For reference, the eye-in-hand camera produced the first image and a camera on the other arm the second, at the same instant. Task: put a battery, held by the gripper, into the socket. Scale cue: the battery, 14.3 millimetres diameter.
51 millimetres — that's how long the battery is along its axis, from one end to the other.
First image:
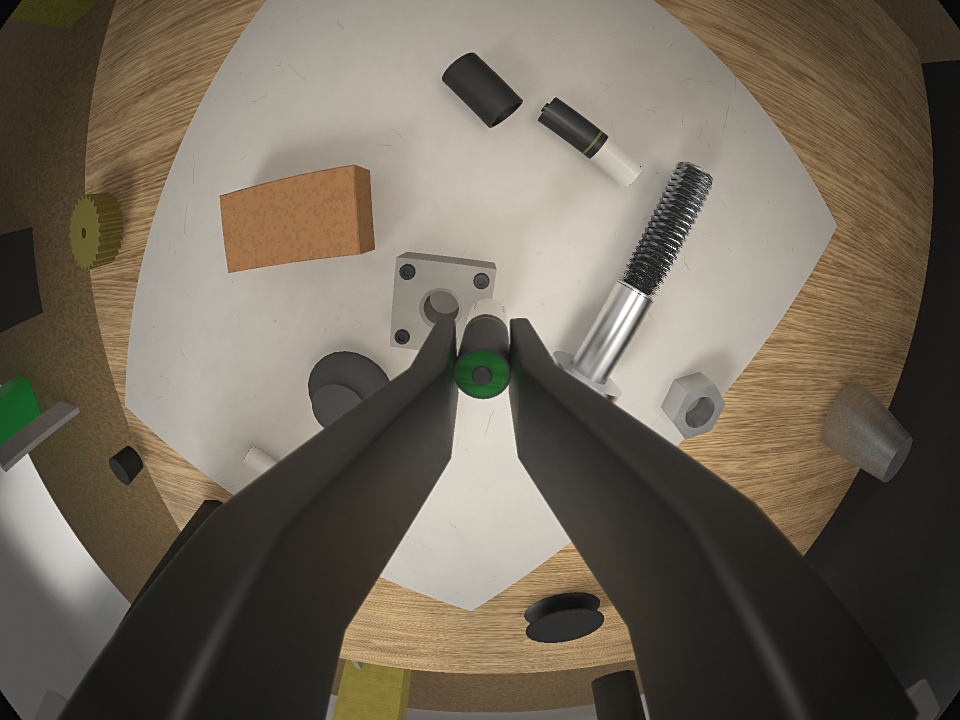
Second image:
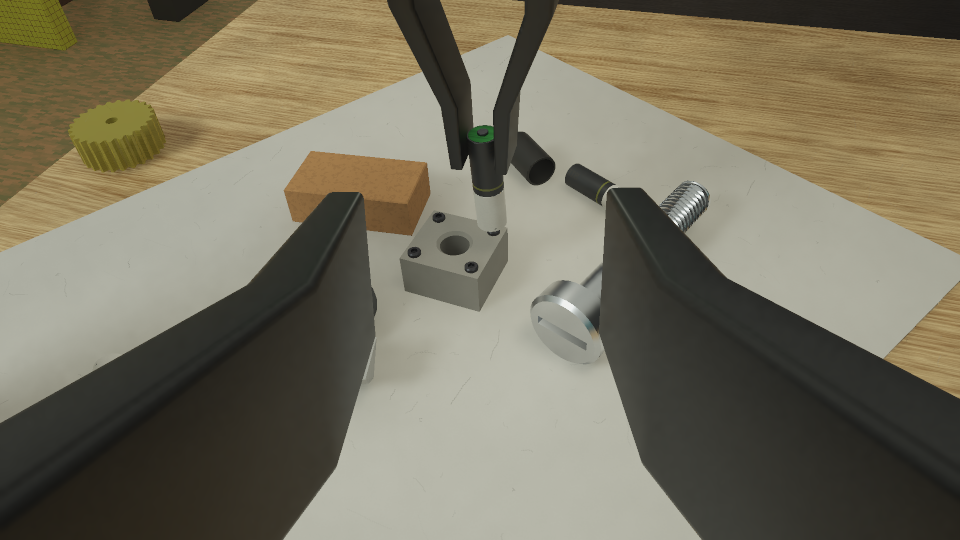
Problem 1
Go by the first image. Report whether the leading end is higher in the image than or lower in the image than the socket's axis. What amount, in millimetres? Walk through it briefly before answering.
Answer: Leading end at (488,316), socket at (440,309)
Gap along the axis ≈ 15.7 mm
Pushed straight in, it lands at (487,306)
Its miss has a component of 2.5 px up in the image
Scale that way ≈ 2.32 px/mm
Offset = 2.5 / 2.32 = 1.1 mm
Final answer: 1.1 mm higher

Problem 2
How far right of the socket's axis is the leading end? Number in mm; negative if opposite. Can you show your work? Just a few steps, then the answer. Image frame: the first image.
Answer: Leading end at (488,316), socket at (440,309)
Gap along the axis ≈ 15.7 mm
Pushed straight in, it lands at (487,306)
Its miss has a component of 46.8 px right
Scale that way ≈ 2.4 px/mm
Offset = 46.8 / 2.4 = 19.5 mm
Final answer: +19.5

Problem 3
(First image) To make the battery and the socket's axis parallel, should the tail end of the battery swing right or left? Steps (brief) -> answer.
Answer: Leading end at (488,316)
50 mm back along its center line: (482,374)
If it were straight, that would be at (492,371)
The difference has a component of 9.8 px left
At about 4.07 px/mm, that's 9.8 / 4.07 = 2.4 mm
Its tail end leans asin(2.4 / 50) = 3° that way, so its leading end points right
Final answer: Right

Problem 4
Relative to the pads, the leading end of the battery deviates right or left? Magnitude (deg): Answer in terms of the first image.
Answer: 3° right

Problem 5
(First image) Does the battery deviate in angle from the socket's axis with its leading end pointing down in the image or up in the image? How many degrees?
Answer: 1° up
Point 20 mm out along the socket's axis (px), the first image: (435,322)
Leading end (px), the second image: (492,222)
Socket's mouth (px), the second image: (454,242)
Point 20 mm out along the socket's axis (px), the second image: (451,211)
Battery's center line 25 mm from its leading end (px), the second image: (487,180)
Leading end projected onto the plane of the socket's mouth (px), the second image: (493,246)
